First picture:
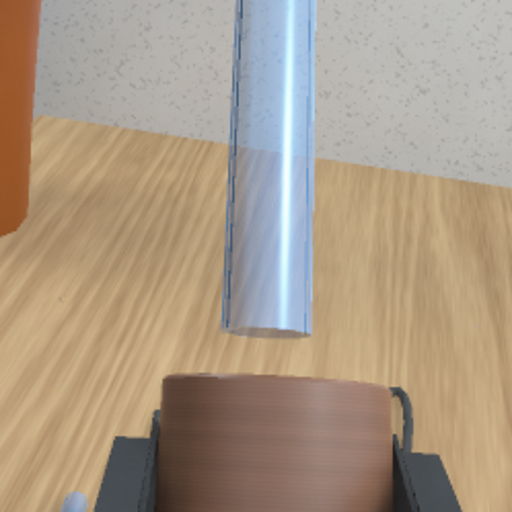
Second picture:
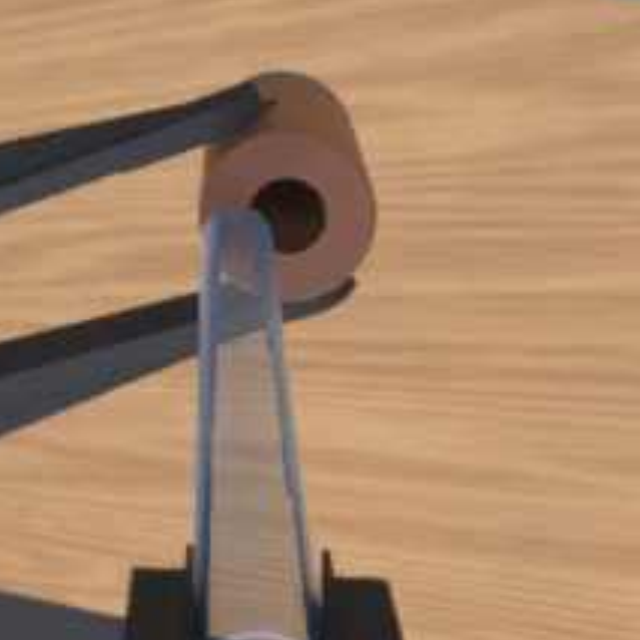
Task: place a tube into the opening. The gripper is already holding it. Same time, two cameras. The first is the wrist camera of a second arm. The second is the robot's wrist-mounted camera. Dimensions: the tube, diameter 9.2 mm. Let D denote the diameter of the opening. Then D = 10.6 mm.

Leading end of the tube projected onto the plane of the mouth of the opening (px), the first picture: [264, 377]
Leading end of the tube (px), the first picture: [266, 333]
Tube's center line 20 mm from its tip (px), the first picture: [271, 143]
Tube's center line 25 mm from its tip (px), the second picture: [239, 301]

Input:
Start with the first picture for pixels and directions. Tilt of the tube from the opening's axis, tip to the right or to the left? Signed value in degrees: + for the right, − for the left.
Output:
0

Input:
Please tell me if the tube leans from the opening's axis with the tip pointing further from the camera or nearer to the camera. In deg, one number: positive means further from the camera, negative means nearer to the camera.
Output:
-1
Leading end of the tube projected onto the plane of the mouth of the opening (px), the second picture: [236, 229]
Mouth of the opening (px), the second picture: [287, 216]
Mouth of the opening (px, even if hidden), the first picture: [275, 382]

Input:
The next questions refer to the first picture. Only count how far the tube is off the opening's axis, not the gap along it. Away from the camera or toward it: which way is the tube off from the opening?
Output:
toward
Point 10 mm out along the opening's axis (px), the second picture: [289, 238]
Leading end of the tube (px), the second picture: [236, 238]
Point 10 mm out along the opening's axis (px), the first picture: [277, 285]
